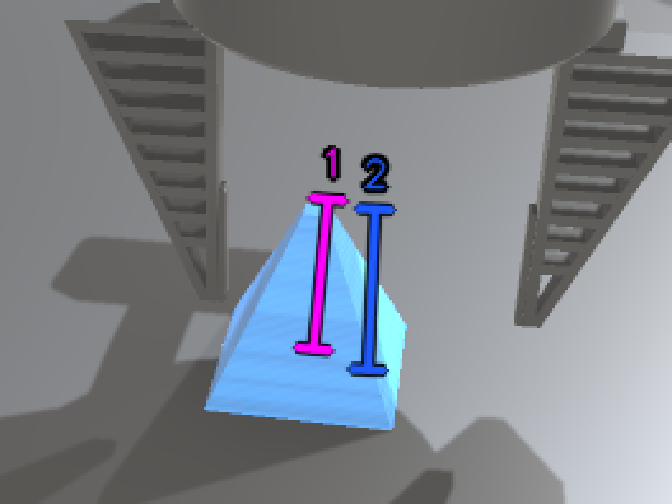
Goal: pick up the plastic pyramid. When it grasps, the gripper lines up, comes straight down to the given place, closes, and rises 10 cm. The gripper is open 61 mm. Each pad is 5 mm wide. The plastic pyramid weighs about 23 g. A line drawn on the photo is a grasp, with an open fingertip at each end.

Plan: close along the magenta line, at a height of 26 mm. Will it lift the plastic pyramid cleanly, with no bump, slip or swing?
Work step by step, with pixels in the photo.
Open fingertips: (313, 349) and (328, 199)
Way in: clear.
The fingers overlap it by 14 mm from their tips.
Width at the pads: 16 mm
Once gripped, the pads press on it about 25° from head-on.
Weight: about 23 g
Center of mass: (310, 324), 2 mm horizontally from the middle of where it's gripped
The pads can hold that.
Answer: Yes
